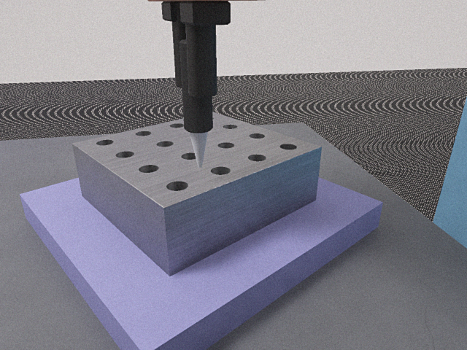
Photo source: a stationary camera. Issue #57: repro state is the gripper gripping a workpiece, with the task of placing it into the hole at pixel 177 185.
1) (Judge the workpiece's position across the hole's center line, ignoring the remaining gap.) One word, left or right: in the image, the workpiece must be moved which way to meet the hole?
left
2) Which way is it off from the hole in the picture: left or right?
Right
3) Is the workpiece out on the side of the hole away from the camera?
Yes
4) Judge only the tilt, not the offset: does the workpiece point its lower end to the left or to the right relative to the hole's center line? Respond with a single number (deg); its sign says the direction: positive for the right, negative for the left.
0
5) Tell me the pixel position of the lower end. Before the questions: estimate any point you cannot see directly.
(200, 167)
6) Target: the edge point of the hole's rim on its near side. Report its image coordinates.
(177, 190)
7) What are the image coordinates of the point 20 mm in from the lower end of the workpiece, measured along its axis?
(198, 135)
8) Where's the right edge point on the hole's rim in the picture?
(188, 185)
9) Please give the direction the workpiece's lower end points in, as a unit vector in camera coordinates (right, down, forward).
[0.00, 0.91, 0.42]
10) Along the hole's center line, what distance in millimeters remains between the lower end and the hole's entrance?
9.7 mm
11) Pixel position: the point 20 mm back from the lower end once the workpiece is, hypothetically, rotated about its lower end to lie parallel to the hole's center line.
(198, 134)
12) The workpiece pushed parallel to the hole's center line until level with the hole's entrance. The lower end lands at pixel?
(200, 181)
